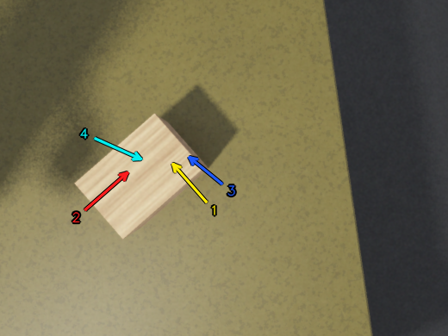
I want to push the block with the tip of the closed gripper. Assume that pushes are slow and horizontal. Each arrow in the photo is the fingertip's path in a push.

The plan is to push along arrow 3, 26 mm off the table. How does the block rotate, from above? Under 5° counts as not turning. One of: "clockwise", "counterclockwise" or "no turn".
counterclockwise
